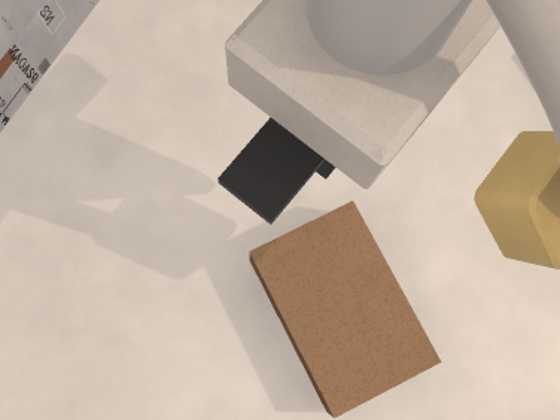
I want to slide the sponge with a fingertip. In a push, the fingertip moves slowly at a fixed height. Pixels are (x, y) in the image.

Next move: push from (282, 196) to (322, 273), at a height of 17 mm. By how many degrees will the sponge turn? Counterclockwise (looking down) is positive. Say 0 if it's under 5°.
0
